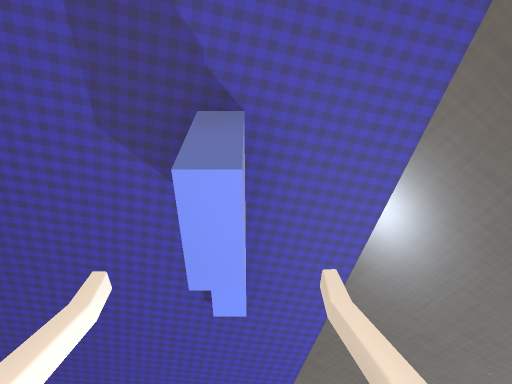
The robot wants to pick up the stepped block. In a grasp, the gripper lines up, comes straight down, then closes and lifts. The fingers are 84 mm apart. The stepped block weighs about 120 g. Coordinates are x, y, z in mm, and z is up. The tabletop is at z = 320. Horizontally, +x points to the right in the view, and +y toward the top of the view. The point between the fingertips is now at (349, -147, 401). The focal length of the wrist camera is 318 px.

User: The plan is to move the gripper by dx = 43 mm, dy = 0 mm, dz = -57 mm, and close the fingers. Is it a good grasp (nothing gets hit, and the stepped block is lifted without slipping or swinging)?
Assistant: No

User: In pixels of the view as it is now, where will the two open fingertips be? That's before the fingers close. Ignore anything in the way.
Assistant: (227, 201) and (378, 200)

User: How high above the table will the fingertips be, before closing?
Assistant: 23 mm
